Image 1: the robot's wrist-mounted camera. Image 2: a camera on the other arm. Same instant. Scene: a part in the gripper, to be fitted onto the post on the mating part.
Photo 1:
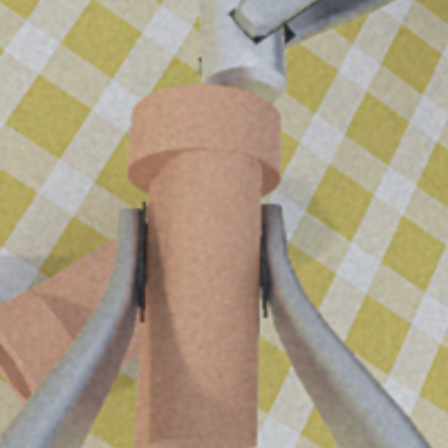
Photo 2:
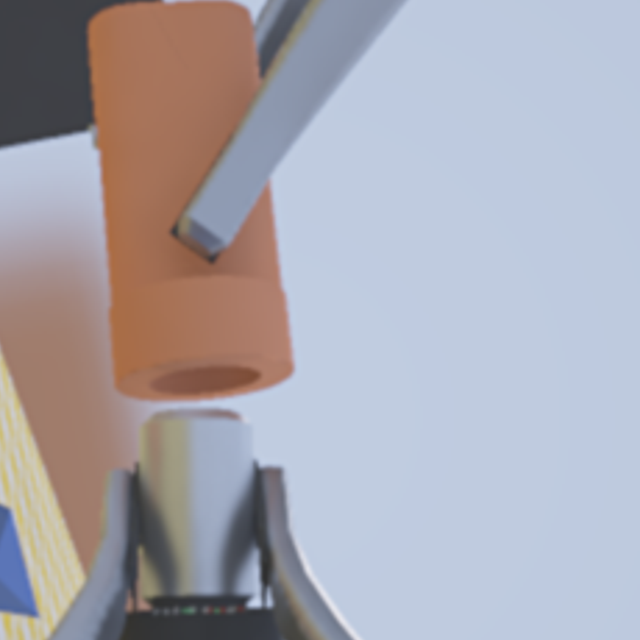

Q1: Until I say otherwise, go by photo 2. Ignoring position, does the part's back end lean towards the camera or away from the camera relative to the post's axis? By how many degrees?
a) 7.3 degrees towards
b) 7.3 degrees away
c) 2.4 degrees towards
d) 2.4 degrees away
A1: d

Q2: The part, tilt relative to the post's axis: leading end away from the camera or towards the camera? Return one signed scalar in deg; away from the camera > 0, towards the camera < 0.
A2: -2.4

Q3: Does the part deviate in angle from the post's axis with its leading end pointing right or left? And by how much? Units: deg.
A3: Right, 4.3 degrees

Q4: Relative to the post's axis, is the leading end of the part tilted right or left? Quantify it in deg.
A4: Right, 4.3 degrees

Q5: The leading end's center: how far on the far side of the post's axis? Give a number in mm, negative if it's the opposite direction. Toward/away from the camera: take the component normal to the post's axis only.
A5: 9.3

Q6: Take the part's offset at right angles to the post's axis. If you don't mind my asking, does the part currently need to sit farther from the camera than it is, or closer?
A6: closer
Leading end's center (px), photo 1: (206, 117)
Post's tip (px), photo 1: (245, 96)
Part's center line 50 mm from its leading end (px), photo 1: (196, 372)
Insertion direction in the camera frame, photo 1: [-0.05, -0.90, 0.44]
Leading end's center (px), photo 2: (205, 380)
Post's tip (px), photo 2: (195, 415)
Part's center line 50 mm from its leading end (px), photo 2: (177, 97)
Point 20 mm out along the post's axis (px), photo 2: (193, 289)
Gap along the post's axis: 7.2 mm
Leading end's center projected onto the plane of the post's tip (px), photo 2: (206, 424)
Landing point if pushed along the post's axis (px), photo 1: (205, 86)
